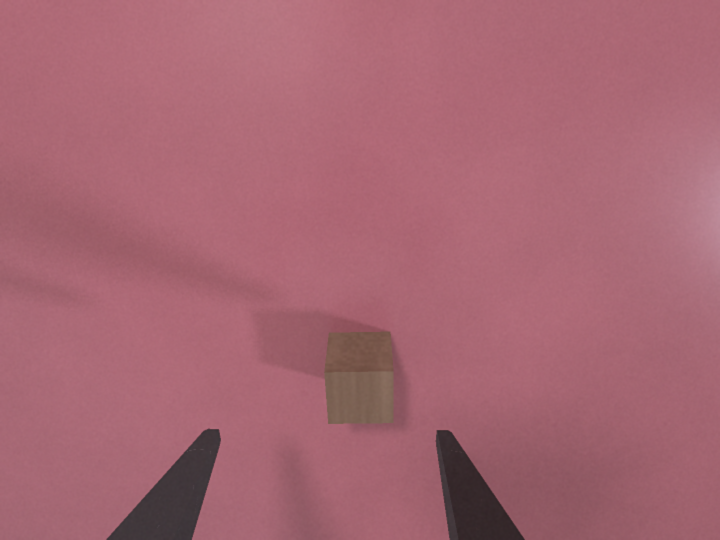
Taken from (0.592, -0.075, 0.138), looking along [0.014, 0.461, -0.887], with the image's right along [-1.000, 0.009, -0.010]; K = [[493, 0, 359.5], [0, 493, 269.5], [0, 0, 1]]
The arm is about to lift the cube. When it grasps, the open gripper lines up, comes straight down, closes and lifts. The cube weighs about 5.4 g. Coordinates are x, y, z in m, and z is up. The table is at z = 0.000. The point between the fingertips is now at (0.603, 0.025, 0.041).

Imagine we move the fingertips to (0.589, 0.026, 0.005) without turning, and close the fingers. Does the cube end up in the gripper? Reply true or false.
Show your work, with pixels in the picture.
Open fingertips: (289, 355) and (462, 356)
Their height above the table: 0.005 m
Way in: clear.
The fingers overlap it by 0.016 m from their tips.
Width at the pads: 0.020 m
Once gripped, the pads press on it head-on.
Weight: about 5.4 g
Center of mass: (360, 376), 0.004 m horizontally from the middle of where it's gripped
The pads can hold that.
Answer: true

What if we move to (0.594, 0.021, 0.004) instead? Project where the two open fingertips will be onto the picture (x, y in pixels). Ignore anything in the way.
(275, 341) and (450, 342)

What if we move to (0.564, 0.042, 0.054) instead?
(363, 520) and (586, 521)

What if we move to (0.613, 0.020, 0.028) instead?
(194, 388) and (395, 389)

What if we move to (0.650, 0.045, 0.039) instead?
(71, 478) and (269, 479)

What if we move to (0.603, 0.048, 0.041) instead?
(231, 493) and (431, 494)
